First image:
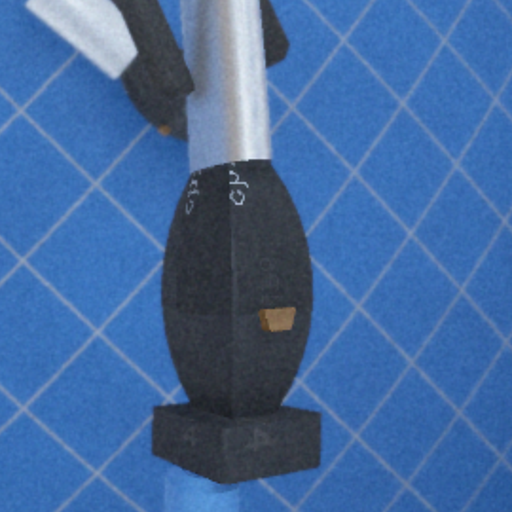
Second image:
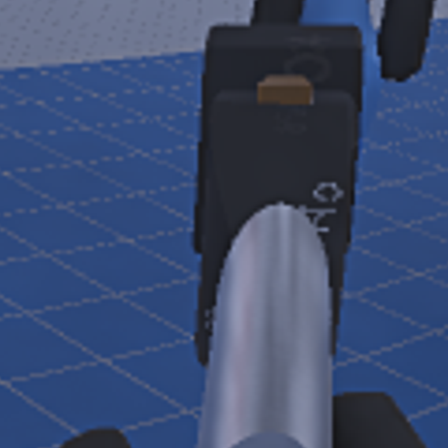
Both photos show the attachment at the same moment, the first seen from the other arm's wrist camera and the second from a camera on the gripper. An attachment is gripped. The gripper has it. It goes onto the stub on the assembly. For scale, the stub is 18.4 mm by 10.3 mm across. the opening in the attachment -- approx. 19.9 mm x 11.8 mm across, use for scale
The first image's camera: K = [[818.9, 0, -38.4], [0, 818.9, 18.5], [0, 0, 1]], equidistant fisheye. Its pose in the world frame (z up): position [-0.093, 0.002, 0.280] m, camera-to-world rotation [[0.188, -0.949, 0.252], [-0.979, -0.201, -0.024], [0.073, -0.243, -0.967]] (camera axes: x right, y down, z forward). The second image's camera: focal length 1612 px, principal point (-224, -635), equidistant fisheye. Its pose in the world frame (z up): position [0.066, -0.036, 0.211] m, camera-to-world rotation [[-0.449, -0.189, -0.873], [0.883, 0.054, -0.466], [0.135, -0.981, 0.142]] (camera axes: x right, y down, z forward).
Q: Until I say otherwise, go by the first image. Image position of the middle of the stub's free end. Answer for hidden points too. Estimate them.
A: (201, 468)
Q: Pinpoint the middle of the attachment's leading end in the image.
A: (232, 461)
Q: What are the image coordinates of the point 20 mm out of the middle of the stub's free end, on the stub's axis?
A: (203, 348)
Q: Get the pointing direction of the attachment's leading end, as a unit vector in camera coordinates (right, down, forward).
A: [-0.01, 0.95, -0.31]
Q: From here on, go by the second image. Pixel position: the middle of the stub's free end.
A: (329, 122)
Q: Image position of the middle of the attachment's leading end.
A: (278, 127)
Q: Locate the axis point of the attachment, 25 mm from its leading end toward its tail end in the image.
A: (276, 209)
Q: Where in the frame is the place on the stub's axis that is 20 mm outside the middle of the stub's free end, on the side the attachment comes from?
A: (332, 185)
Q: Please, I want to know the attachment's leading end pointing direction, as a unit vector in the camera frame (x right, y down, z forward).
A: [0.30, 0.11, 0.95]
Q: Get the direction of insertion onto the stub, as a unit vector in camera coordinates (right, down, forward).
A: [0.30, 0.11, 0.95]
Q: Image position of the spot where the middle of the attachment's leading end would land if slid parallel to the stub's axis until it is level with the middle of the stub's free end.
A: (278, 127)
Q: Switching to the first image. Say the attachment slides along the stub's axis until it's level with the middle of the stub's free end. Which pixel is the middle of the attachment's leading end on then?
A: (232, 462)
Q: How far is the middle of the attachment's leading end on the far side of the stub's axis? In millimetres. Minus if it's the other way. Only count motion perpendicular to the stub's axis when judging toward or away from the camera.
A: 3.5
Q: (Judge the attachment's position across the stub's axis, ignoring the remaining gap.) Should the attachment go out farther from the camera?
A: No
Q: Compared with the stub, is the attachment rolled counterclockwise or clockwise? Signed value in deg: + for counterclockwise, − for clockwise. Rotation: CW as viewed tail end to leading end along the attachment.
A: 15
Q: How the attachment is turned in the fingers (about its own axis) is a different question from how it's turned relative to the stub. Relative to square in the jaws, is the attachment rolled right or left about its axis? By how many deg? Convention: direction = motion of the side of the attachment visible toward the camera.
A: left, 1°
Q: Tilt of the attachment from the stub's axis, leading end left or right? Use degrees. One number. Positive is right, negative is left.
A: 0
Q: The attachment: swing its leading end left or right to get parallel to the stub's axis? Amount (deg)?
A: 0°
